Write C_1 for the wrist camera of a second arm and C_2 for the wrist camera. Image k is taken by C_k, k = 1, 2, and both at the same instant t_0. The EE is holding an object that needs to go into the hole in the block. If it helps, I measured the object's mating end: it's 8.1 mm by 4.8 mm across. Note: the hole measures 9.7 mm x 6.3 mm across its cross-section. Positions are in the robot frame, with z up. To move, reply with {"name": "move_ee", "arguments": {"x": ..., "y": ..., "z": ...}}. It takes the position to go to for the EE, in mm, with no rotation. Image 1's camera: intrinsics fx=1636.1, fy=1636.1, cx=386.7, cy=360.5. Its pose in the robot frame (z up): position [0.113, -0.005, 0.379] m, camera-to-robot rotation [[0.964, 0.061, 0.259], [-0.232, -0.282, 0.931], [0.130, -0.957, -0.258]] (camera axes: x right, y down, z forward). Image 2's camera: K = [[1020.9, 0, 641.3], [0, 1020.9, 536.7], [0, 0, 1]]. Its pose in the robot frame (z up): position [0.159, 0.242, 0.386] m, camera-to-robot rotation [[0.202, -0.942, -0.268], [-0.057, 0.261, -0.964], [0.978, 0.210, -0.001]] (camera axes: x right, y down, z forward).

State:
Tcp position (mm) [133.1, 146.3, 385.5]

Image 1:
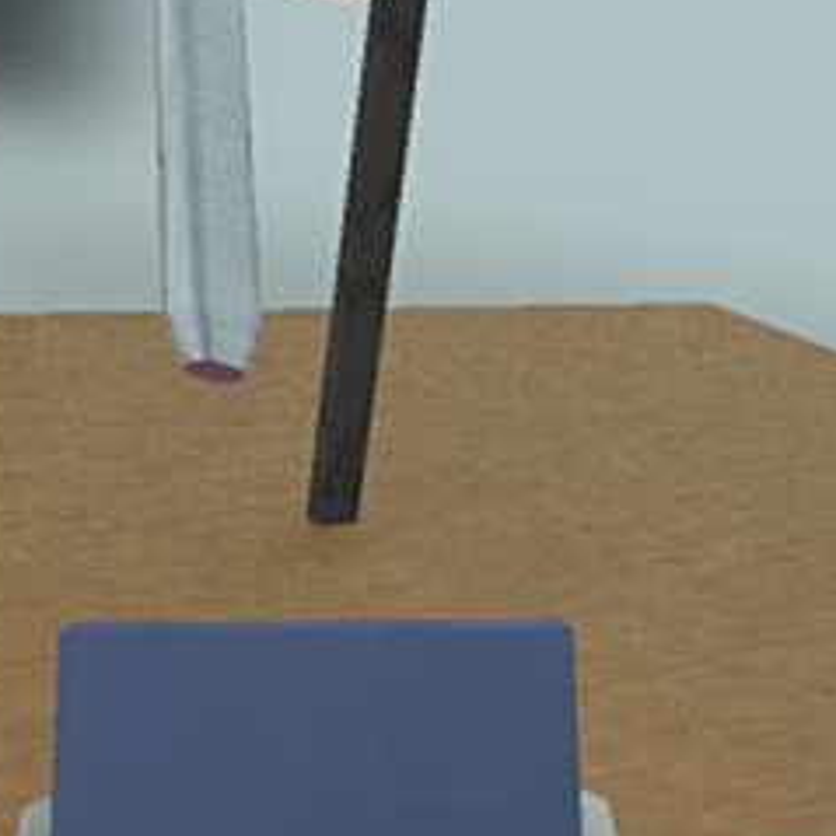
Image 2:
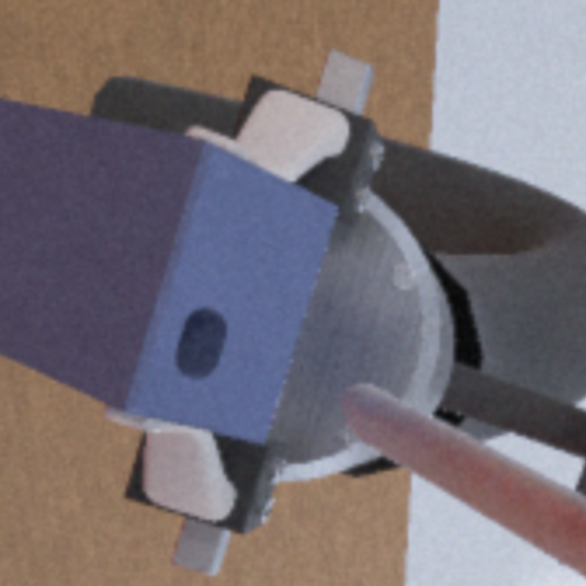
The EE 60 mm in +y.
{"name": "move_ee", "arguments": {"x": 133.1, "y": 206.3, "z": 385.5}}
